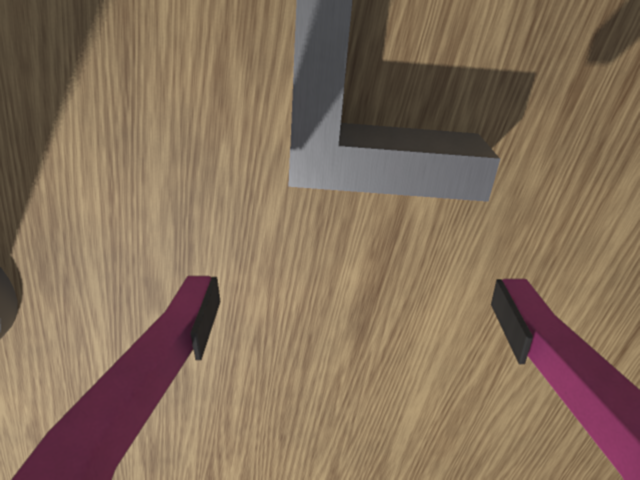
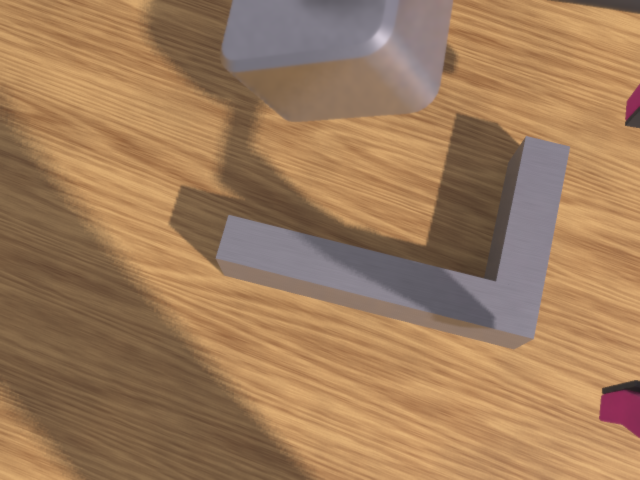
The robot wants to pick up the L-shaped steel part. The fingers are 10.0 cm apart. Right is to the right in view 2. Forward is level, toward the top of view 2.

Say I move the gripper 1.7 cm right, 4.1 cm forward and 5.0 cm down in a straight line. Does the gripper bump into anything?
No
